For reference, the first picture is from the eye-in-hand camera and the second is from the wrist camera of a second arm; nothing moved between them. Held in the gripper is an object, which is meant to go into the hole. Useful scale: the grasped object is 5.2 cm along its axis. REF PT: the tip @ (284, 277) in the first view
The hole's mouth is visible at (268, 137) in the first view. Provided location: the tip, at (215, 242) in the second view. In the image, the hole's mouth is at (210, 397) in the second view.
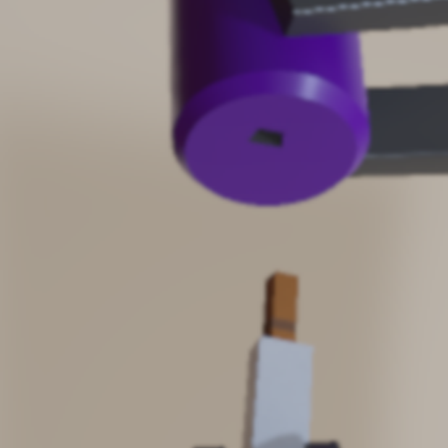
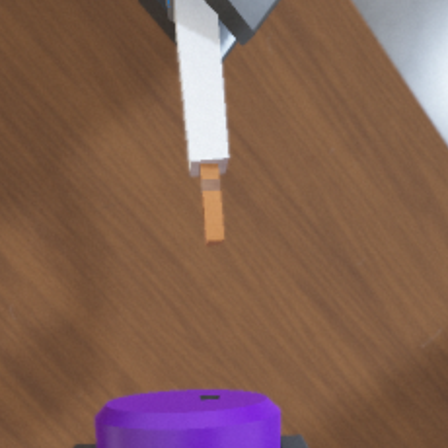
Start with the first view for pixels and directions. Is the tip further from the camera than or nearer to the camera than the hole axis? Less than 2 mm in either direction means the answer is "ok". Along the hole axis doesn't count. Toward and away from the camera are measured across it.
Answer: ok

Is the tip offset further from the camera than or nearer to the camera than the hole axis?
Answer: nearer

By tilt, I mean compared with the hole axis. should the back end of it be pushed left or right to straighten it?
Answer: right

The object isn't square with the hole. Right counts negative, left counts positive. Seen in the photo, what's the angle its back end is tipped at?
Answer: 6°

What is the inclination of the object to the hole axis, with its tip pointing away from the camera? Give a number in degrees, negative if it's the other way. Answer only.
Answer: -1

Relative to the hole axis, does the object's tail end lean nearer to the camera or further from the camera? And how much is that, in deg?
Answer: 1° further
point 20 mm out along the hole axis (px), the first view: (274, 238)
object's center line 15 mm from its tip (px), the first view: (279, 361)
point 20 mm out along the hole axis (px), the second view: (206, 291)
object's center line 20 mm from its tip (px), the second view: (204, 123)
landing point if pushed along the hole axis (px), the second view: (220, 397)
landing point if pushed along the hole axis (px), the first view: (275, 131)
